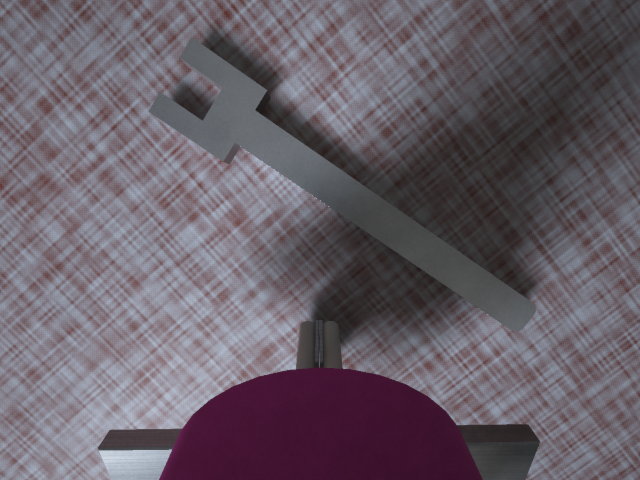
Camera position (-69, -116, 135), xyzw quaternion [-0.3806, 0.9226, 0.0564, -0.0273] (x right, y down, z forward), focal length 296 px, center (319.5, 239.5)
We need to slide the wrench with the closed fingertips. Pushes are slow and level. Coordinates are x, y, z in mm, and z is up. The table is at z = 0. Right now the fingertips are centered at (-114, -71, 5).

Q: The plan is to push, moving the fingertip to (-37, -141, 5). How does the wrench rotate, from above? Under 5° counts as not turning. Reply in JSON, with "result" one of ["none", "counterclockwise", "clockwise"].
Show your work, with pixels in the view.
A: The push goes from (319, 340) to (305, 104).
In the view, it goes mostly up.
The center of mass is at (341, 193).
The push's line passes left of the center of mass.
Pushing up, left of the center of mass, turns it clockwise.
Answer: {"result": "clockwise"}
